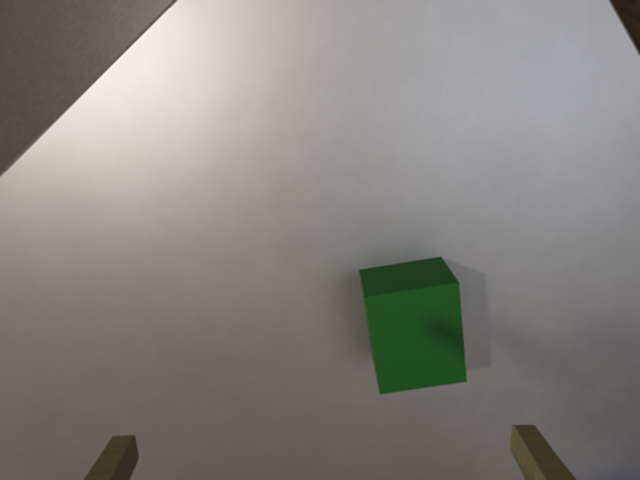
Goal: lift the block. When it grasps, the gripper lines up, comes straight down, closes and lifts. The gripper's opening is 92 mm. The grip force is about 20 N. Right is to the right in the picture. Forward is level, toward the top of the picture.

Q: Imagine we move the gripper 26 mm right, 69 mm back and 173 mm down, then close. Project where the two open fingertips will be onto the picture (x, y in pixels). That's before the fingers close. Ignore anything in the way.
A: [287, 332] and [431, 328]

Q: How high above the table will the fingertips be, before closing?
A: 24 mm

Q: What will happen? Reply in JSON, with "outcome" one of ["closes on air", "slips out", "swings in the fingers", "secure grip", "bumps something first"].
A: {"outcome": "bumps something first"}

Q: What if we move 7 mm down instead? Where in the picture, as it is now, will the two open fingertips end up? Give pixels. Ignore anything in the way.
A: [146, 426] and [501, 417]

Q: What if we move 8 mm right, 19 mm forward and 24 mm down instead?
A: [186, 327] and [514, 318]

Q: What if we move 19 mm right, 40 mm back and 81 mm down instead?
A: [257, 382] and [468, 376]
